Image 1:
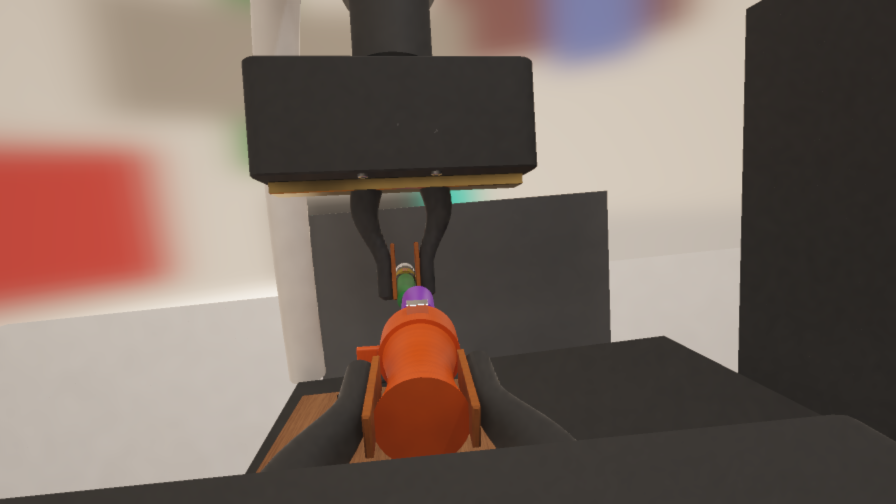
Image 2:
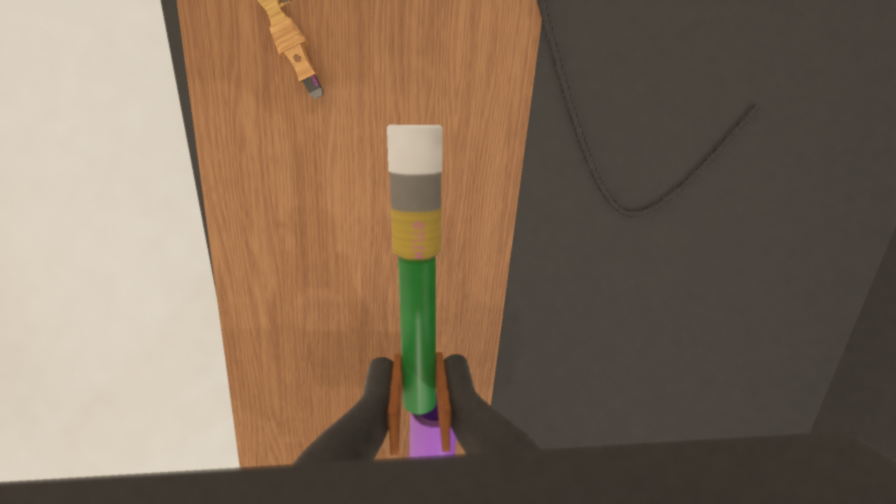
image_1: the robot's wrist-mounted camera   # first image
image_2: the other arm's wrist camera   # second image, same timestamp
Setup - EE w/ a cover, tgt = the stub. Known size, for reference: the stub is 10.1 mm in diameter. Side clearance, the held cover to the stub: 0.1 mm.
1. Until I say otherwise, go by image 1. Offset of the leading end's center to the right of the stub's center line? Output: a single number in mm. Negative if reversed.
+5
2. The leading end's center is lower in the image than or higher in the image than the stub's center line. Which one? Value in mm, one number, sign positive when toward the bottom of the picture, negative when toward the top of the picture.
0
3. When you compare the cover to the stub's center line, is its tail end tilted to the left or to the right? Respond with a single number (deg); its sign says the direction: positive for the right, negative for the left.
-2
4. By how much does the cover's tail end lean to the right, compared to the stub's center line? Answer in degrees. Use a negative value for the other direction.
-2
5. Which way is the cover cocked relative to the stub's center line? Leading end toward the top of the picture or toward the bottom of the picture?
up
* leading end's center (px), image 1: (417,300)
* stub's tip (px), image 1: (407,301)
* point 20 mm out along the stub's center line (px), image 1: (409,312)
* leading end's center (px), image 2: (434,407)
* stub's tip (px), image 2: (419,406)
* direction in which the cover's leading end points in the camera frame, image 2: [0.06, -0.92, -0.39]
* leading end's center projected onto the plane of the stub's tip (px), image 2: (434,405)
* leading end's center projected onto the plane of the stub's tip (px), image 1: (417,300)
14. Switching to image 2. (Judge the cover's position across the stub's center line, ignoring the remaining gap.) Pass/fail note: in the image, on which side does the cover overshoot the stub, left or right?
Right
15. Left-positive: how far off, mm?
-5 mm
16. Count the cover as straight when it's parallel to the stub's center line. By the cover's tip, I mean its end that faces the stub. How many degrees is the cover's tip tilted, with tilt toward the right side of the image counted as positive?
3°
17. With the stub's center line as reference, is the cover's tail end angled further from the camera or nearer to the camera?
further
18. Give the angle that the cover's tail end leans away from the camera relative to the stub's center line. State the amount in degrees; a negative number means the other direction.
+4
